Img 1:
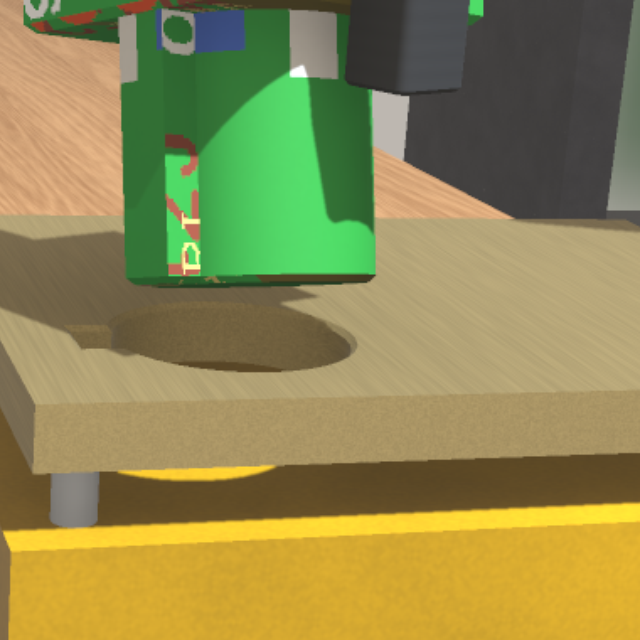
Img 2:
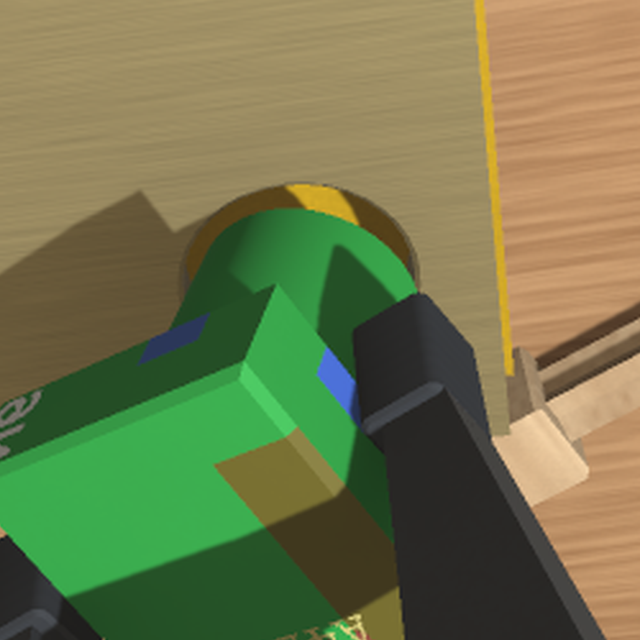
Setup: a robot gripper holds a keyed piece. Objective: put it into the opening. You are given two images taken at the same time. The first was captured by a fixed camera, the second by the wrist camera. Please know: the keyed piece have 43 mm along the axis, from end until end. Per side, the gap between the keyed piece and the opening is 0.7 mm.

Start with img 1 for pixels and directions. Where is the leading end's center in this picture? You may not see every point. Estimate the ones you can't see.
(260, 284)
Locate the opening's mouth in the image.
(231, 334)
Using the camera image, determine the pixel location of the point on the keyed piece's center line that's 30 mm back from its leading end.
(254, 21)
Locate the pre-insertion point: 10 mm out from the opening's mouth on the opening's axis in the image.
(237, 250)
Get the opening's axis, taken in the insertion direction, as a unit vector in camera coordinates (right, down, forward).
[-0.07, 0.95, 0.30]
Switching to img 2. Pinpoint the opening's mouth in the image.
(299, 285)
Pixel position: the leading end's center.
(310, 298)
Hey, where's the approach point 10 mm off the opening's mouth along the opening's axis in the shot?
(302, 336)
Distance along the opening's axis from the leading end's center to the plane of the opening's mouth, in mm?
6.4 mm
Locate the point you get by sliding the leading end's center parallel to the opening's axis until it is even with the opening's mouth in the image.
(308, 266)
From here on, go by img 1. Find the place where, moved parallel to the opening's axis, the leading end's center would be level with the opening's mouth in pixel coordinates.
(256, 338)
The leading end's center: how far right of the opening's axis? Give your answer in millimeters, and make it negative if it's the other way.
2.9
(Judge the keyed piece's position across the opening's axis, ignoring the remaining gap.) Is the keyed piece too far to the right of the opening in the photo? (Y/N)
Y
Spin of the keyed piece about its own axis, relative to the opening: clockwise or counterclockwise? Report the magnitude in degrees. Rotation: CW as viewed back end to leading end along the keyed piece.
counterclockwise, 29°
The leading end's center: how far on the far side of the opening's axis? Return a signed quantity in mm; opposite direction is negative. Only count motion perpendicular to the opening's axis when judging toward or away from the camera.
-0.6
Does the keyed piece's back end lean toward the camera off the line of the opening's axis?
no
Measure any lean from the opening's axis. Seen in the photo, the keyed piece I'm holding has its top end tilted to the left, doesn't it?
Yes
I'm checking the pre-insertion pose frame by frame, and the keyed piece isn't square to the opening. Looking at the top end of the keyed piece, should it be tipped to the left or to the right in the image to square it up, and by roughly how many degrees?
To the right, about 5°
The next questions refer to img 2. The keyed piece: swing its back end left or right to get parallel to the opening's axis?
right
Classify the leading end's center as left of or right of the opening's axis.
right
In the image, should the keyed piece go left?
Yes
